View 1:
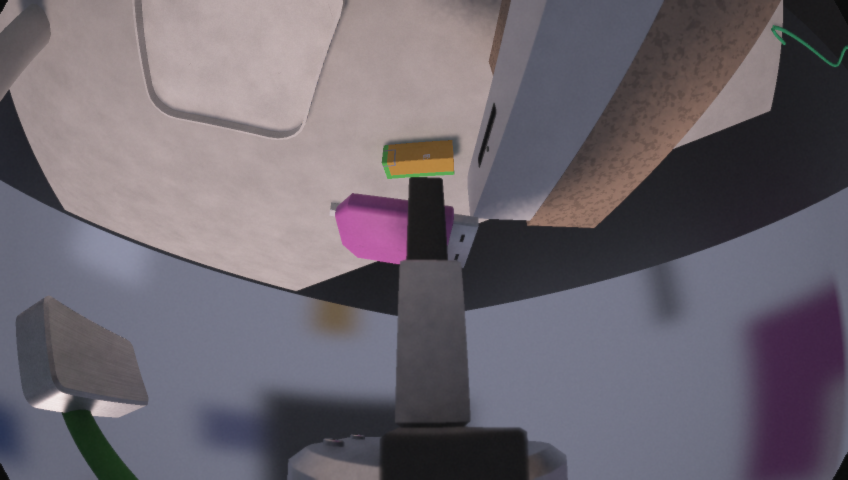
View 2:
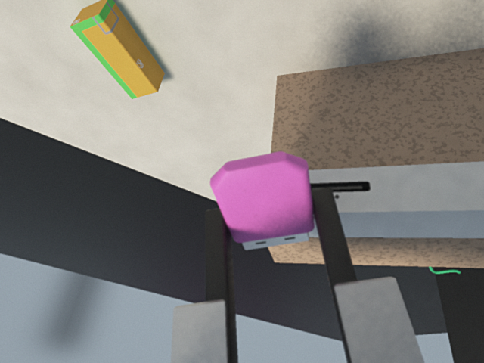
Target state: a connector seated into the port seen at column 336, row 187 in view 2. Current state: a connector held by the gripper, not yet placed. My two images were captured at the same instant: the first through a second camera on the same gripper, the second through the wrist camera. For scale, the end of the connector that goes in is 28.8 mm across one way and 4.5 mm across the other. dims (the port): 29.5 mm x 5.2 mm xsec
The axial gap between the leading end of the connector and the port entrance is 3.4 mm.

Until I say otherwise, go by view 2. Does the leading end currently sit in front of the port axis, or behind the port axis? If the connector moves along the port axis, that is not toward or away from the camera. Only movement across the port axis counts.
in front
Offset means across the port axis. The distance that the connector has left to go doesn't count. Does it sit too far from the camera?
No.
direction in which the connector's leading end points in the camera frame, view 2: [0.24, 0.67, 0.71]
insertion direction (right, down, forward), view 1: [1.00, 0.02, 0.03]
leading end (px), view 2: (276, 241)
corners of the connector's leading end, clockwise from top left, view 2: (244, 241), (307, 232), (309, 240), (244, 250)
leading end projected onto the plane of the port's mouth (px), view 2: (277, 244)
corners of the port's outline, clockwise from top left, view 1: (494, 101), (496, 112), (479, 168), (477, 158)
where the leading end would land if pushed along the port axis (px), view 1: (479, 245)
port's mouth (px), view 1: (486, 137)
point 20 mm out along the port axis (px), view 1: (430, 134)
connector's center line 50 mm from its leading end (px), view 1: (341, 226)
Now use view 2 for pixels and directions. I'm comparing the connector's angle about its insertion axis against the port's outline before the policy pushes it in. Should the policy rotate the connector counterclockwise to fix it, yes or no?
No.
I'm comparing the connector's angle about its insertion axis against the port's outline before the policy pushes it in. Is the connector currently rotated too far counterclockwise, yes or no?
Yes.
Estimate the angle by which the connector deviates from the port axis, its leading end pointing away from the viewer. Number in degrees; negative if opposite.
-7
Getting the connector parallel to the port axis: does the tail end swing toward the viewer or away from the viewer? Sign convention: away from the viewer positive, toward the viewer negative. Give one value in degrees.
-7
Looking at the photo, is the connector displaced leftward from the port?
Yes
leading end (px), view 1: (470, 244)
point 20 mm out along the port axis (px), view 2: (335, 162)
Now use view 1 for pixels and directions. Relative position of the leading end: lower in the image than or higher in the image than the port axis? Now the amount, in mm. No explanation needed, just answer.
lower, 39.4 mm
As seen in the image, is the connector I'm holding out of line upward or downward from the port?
downward
